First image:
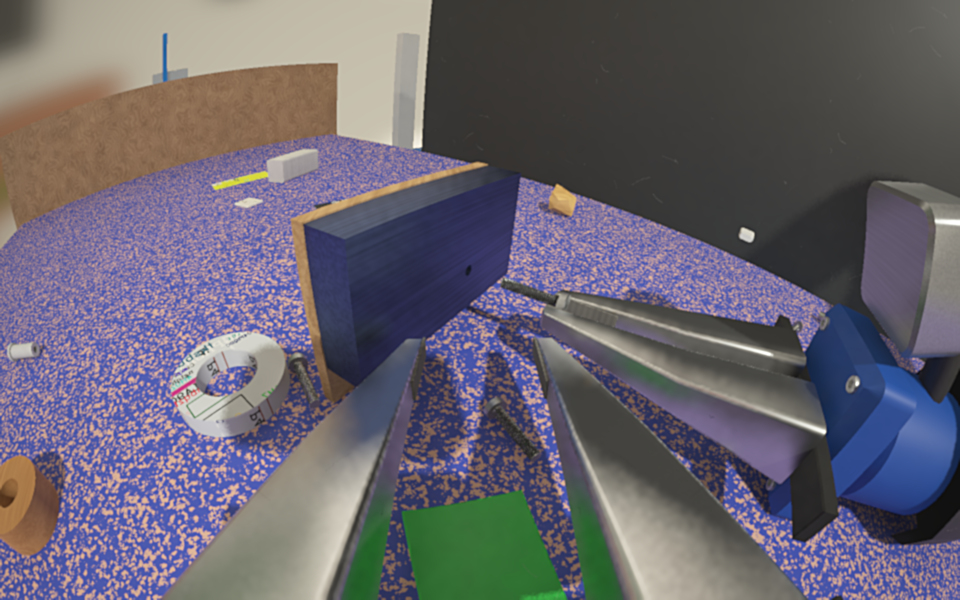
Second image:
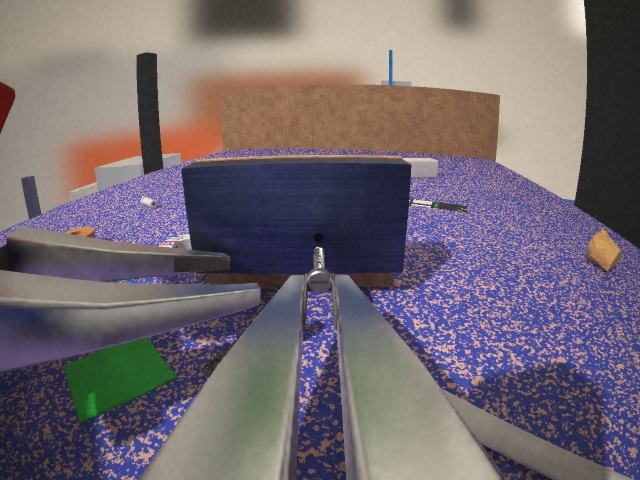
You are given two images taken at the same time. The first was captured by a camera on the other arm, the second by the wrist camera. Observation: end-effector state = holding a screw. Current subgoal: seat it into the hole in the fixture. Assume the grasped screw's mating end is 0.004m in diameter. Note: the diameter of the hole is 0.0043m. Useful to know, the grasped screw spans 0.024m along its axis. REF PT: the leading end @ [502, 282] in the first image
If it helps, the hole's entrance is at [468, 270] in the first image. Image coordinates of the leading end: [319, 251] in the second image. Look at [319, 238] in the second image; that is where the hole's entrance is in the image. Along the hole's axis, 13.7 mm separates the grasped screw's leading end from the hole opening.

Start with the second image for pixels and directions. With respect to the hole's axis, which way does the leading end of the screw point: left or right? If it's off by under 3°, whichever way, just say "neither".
neither
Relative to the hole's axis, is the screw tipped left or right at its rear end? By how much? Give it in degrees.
0°
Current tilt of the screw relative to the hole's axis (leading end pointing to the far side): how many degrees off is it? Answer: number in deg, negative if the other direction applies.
0
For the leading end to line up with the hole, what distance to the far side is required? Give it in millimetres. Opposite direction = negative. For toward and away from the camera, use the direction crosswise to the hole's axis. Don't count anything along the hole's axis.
0.0
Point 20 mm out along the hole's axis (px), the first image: [519, 288]
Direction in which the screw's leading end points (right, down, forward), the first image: [-0.86, -0.33, 0.39]
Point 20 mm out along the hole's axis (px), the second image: [319, 258]
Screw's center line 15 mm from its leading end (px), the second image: [319, 270]
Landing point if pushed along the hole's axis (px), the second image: [319, 238]
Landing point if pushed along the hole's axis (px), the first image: [468, 270]
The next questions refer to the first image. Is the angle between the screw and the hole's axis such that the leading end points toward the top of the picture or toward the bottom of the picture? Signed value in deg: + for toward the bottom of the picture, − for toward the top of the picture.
0
